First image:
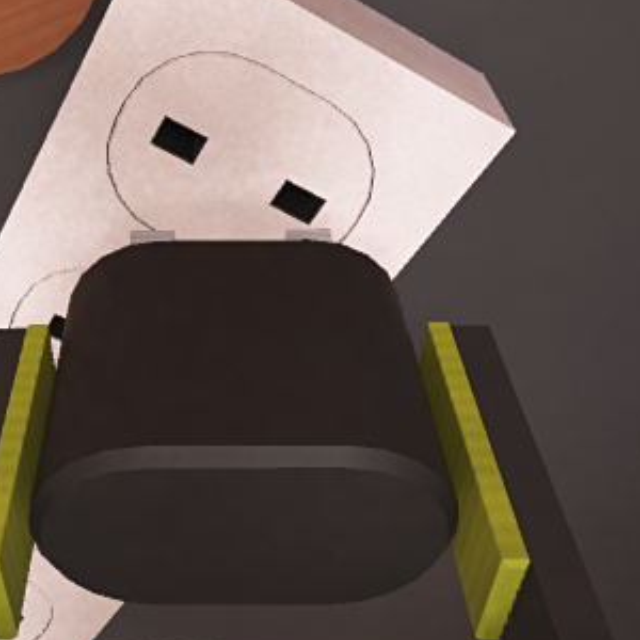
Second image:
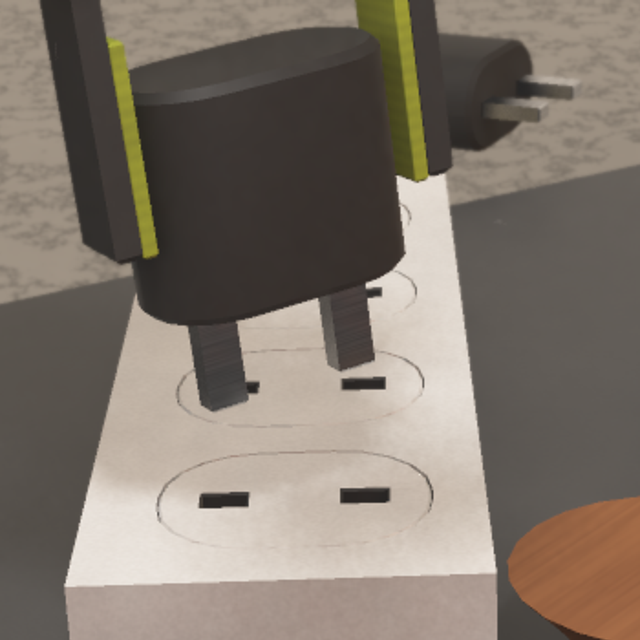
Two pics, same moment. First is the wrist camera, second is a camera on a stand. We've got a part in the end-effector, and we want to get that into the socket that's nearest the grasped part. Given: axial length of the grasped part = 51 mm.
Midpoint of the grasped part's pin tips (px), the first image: [230, 238]
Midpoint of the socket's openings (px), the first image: [239, 172]
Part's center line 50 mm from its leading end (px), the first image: [242, 533]
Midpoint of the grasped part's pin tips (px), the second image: [289, 385]
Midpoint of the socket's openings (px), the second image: [294, 497]
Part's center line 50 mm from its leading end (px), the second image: [242, 65]
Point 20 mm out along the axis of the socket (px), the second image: [288, 379]
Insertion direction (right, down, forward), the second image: [0.05, 0.91, 0.41]
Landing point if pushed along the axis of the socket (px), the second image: [294, 493]
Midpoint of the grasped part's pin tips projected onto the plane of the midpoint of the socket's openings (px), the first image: [234, 180]
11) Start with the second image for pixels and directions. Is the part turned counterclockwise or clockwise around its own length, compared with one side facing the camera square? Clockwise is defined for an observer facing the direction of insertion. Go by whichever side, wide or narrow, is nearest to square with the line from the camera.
Counterclockwise
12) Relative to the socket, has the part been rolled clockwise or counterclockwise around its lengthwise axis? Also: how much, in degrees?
Counterclockwise, 29°
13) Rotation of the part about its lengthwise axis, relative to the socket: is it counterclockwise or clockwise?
Counterclockwise
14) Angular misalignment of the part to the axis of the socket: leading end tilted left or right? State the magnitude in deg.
Right, 5°
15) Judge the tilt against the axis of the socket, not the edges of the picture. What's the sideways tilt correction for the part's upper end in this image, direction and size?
Right, 5°
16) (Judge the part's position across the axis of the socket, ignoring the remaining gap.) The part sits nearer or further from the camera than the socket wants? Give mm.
Further, 2 mm.
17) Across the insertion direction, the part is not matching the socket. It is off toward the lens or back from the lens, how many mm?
Back from the lens, 2 mm.
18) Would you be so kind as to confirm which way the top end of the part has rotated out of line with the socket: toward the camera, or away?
Away
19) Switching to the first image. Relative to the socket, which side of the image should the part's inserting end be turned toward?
Right
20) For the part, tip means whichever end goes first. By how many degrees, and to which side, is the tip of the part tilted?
4° to the left
